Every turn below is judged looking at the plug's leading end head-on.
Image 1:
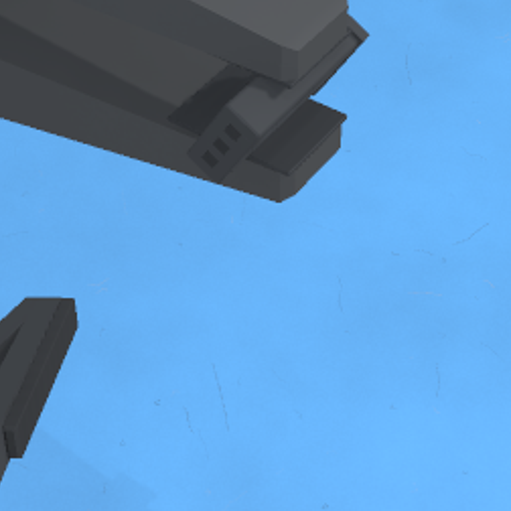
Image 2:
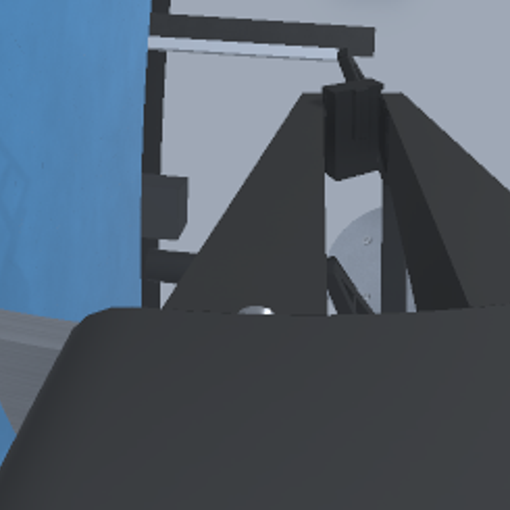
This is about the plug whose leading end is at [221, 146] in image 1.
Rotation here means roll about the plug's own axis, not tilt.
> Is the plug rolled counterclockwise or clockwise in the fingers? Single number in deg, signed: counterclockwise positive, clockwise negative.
-30
